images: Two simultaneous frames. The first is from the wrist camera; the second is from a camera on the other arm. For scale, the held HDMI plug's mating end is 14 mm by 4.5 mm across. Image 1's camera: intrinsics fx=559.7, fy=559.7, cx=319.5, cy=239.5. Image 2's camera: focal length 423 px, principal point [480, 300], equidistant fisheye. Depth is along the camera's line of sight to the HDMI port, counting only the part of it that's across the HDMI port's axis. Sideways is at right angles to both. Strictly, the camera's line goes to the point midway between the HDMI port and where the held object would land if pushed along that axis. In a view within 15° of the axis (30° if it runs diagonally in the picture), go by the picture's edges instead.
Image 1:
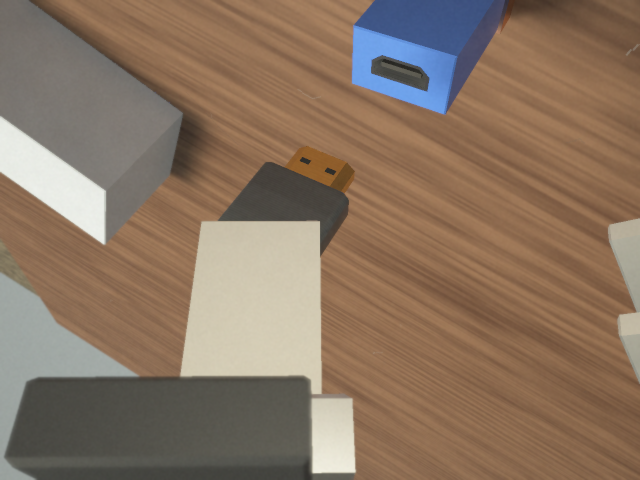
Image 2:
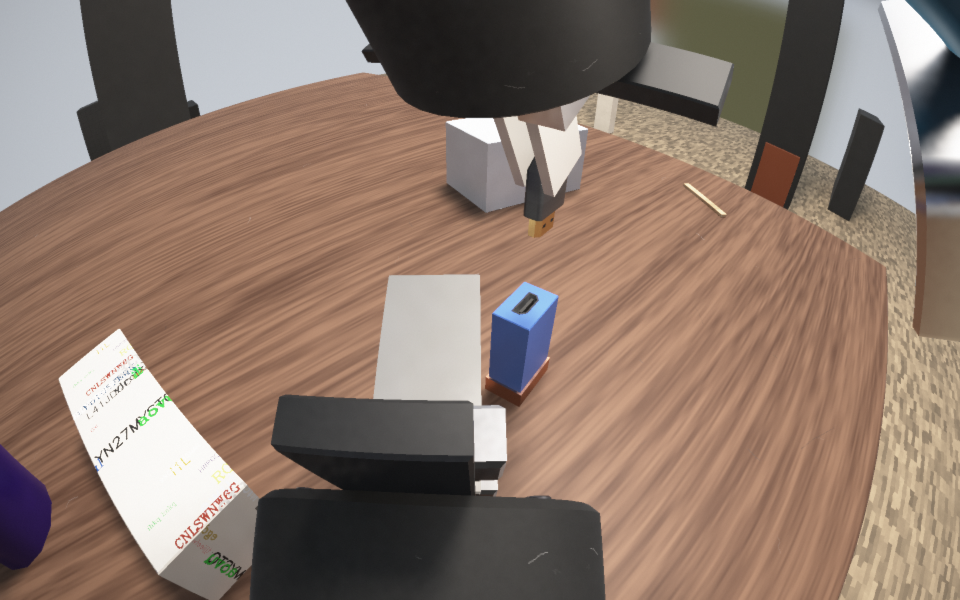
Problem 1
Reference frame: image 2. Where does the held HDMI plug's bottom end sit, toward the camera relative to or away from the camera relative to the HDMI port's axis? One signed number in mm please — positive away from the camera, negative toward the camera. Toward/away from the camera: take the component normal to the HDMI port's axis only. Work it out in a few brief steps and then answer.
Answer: Image 2: tip at [541, 230], HDMI port at [526, 303]
Image 1: tip at [327, 160], HDMI port at [399, 71]
Let g be the gap along the axis, d the offset away from image 2's camera, and s the offset to the right in image 2
s ≈ 2.6 mm
In image 2 it looks 28.9 mm out along the axis: 0.77 g + 0.64 d - 0.01 s = 28.9
In image 1 it looks -1.6 mm across the axis (right is positive): -0.66 d - 0.75 s = -1.6
Solving: g = 38.0 mm, d = -0.5 mm
Answer: -0.5
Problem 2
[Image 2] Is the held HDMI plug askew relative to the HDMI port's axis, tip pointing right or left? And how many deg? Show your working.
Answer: Tip at [541, 230]
10 mm back along its center line: [544, 207]
If it were straight, that would be at [544, 207]
The difference has a component of 0.0 px right
At about 2.66 px/mm, that's 0.0 / 2.66 = 0.0 mm
Its back end leans asin(0.0 / 10) = 0° that way
Answer: 0°
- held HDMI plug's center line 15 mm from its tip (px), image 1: [292, 207]
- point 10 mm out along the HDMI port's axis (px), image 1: [383, 94]
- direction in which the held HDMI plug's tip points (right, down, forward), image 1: [0.48, -0.72, 0.50]
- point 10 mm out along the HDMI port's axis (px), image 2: [528, 286]
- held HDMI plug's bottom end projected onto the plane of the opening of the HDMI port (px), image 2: [532, 305]
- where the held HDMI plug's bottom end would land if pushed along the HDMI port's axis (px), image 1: [398, 62]
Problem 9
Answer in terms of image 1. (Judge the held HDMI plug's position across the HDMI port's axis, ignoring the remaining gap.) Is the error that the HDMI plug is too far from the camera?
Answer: No
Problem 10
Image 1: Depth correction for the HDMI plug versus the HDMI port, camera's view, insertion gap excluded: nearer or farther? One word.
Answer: farther
